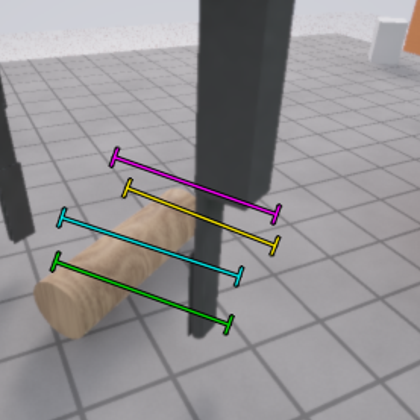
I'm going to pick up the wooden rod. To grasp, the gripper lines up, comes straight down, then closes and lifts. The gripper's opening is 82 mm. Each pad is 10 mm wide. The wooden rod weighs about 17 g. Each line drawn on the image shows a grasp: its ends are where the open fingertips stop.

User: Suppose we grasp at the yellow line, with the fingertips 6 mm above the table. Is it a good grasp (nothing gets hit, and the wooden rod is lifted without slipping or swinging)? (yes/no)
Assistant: no
